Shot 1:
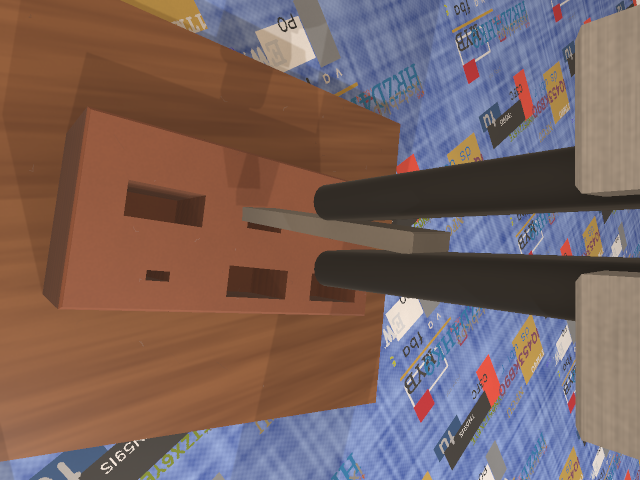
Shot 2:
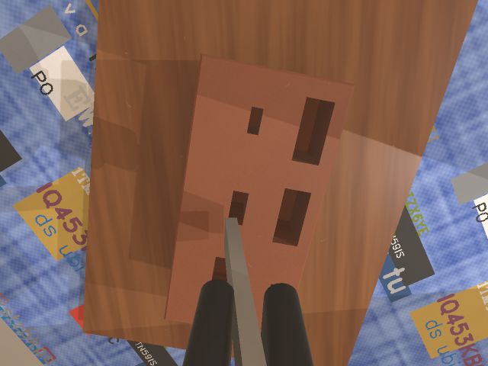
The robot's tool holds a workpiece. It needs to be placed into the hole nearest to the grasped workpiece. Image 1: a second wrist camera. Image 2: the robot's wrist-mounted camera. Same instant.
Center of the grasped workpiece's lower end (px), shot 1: [258, 214]
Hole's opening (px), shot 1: [265, 222]
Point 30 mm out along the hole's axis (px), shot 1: [322, 218]
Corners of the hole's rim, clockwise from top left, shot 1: [249, 210], [282, 216], [280, 233], [247, 227]
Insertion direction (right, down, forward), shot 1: [-0.62, 0.00, 0.79]
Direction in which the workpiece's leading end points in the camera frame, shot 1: [-0.60, -0.13, 0.79]
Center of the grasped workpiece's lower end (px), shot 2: [230, 231]
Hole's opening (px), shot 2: [237, 208]
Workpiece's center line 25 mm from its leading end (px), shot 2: [236, 272]
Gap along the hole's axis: 6.6 mm
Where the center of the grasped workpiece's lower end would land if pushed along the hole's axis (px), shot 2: [231, 224]
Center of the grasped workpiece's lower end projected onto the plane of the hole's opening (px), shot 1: [248, 215]
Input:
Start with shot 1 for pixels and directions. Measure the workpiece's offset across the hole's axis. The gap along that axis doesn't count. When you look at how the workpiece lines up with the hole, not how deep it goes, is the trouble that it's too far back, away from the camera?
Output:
No
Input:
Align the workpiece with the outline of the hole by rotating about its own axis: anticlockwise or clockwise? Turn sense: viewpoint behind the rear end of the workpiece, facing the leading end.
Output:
Clockwise
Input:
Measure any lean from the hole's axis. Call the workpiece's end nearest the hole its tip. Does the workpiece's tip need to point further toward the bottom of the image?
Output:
Yes
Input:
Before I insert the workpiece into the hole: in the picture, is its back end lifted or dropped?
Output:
Dropped
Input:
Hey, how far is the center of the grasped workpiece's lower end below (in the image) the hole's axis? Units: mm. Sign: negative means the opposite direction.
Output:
-2.7
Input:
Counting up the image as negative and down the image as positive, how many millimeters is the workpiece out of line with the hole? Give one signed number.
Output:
-2.7 mm
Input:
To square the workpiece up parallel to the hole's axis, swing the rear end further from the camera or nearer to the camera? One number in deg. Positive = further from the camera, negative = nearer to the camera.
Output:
+2
